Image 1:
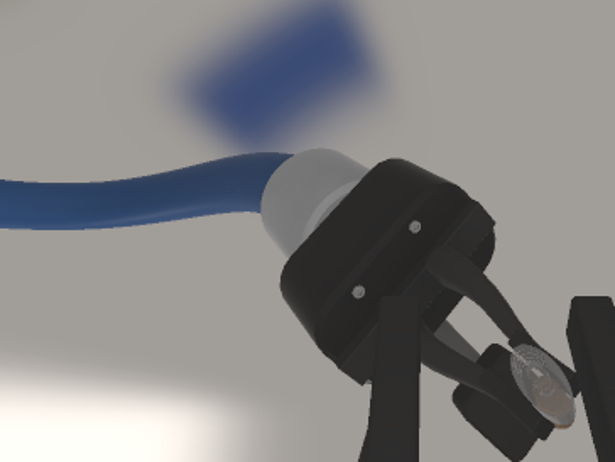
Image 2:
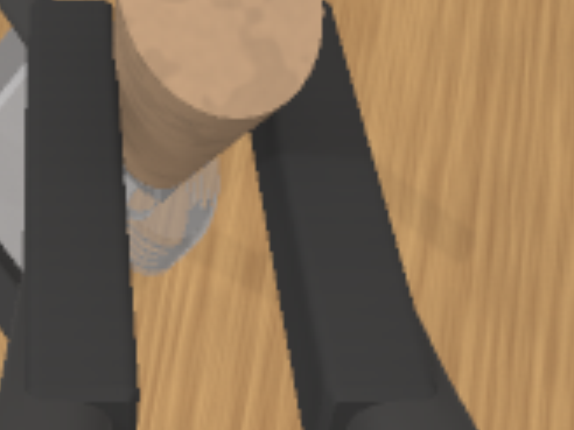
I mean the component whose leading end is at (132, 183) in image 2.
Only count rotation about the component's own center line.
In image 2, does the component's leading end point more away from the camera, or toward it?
Away

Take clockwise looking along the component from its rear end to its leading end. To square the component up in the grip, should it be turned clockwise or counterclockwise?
Clockwise

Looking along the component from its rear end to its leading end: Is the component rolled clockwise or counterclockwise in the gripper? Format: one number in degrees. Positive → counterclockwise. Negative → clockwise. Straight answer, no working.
11.0

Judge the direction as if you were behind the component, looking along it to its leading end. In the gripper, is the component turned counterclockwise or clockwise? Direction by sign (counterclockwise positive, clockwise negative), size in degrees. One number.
11.0
